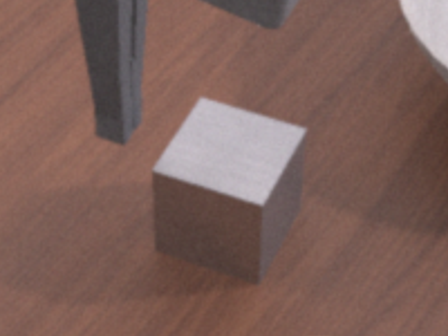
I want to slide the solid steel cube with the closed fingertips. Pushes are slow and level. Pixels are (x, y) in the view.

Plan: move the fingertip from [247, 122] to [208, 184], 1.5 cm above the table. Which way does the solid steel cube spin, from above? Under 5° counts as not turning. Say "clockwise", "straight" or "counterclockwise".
counterclockwise
